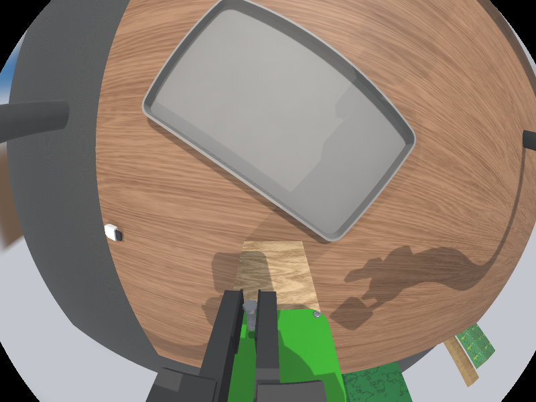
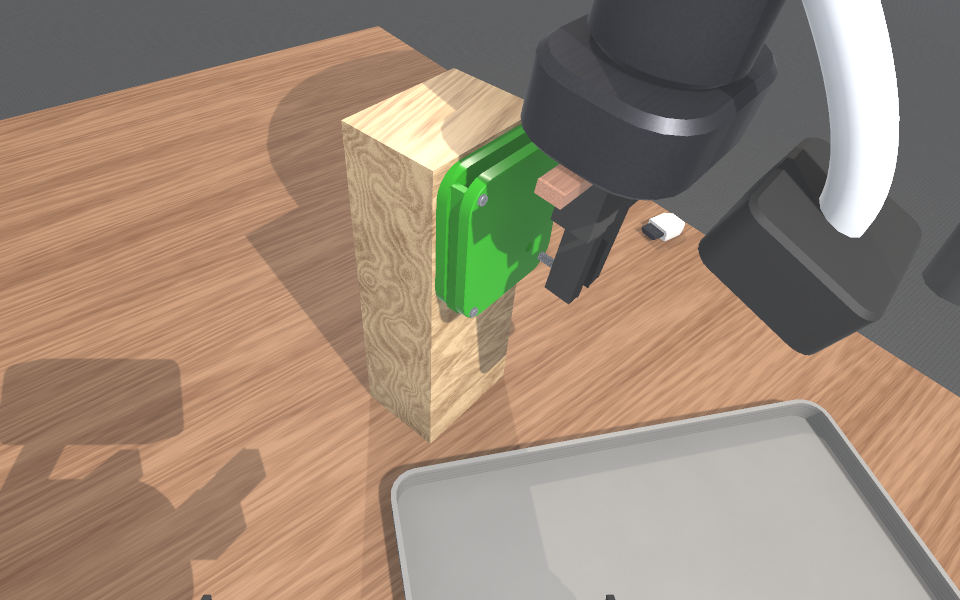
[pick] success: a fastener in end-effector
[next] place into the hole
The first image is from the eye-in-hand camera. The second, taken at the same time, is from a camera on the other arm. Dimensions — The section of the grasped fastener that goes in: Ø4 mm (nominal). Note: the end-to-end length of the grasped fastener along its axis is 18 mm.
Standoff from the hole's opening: 6 mm
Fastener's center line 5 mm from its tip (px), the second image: (549, 261)
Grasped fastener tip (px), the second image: (540, 255)
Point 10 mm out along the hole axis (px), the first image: (250, 324)
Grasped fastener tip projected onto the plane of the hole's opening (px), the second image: (528, 248)
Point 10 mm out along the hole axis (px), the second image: (548, 258)
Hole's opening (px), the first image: (252, 334)
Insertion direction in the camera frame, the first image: [0.00, 0.93, 0.36]
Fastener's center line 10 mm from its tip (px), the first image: (251, 315)
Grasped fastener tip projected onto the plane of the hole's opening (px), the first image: (252, 333)
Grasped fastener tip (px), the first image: (251, 327)
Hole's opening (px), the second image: (529, 247)
